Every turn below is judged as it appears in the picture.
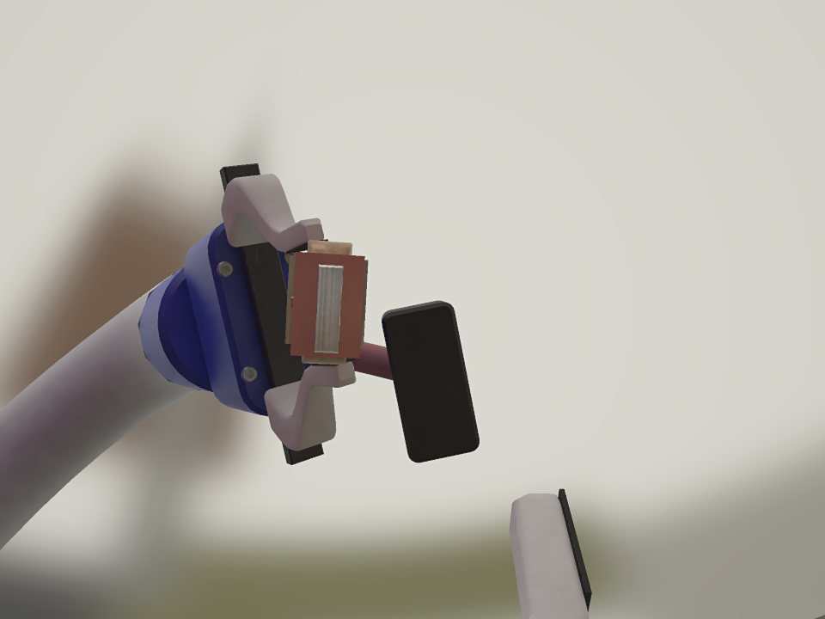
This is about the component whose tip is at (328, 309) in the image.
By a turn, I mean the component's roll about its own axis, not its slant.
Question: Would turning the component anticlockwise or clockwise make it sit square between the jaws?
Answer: anticlockwise
